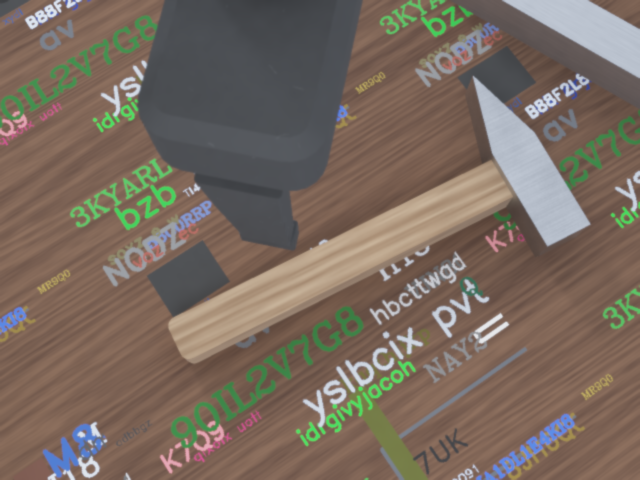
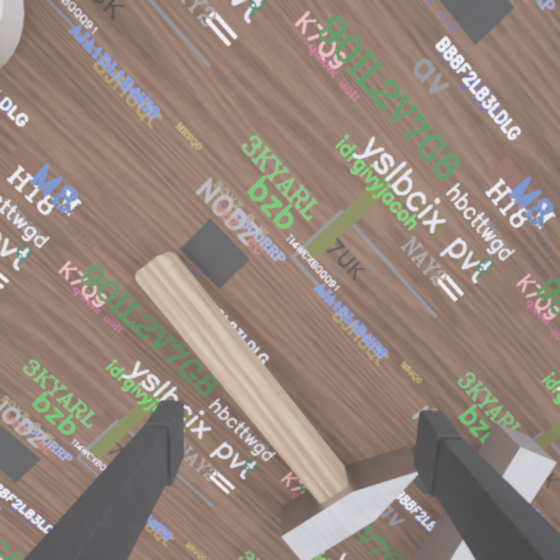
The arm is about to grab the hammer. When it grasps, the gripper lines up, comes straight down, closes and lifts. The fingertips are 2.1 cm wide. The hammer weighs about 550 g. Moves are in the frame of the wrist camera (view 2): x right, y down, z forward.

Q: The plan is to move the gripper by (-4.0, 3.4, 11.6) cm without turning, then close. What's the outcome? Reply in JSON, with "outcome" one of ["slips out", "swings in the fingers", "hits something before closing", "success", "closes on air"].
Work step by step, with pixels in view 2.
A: Open fingertips: (169, 411) and (298, 416)
Their height above the table: 1.2 cm
Way in: a finger hits the hammer at (299, 437).
Answer: {"outcome": "hits something before closing"}

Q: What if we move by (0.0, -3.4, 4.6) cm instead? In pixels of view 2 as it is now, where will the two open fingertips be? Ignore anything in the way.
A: (207, 326) and (383, 333)

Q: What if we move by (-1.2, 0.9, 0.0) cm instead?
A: (153, 451) and (385, 460)

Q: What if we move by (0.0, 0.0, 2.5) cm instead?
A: (199, 407) and (396, 414)
